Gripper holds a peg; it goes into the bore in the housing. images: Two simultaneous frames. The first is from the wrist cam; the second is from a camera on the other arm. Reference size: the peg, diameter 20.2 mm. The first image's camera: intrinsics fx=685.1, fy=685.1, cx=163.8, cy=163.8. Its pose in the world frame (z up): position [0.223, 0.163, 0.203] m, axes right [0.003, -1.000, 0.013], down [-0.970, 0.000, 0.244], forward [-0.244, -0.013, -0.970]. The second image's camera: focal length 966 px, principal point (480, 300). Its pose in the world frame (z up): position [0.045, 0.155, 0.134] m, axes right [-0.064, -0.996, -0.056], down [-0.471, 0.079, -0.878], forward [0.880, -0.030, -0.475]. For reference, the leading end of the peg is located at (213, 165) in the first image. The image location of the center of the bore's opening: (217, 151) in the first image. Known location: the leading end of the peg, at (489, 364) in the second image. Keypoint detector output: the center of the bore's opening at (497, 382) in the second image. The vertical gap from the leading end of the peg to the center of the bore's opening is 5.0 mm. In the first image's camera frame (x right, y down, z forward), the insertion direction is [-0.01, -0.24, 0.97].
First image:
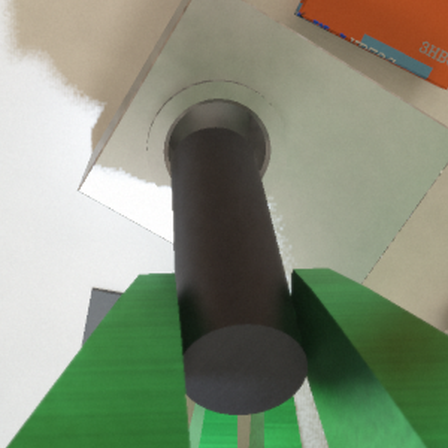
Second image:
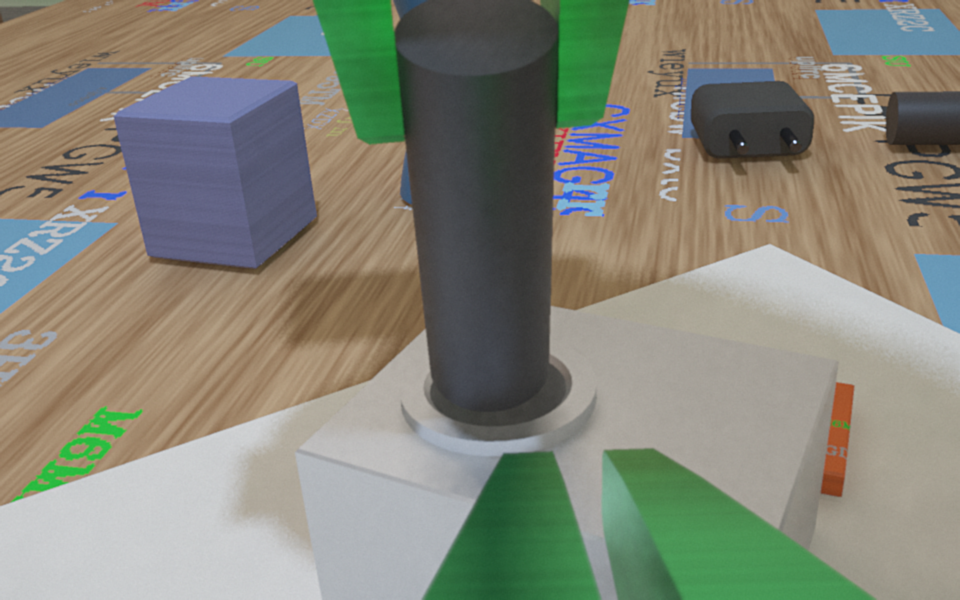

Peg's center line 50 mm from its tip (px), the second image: (479, 116)
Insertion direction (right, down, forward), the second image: [0.06, 0.88, 0.47]
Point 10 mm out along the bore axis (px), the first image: (221, 161)
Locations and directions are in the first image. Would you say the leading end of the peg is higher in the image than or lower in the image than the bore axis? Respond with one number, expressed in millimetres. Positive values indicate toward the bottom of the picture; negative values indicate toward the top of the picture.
2.1
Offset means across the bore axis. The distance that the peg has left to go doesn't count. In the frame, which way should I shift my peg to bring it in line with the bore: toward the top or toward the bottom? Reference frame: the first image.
top
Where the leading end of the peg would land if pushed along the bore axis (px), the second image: (490, 389)
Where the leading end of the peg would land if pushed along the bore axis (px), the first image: (211, 160)
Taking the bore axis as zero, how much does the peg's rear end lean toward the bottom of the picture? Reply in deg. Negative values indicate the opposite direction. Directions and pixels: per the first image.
17
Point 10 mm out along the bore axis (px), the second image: (494, 332)
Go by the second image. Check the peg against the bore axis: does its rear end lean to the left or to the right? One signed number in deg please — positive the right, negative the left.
1
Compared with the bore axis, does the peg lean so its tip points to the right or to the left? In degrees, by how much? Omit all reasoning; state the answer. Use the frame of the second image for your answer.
Left, 1 degree
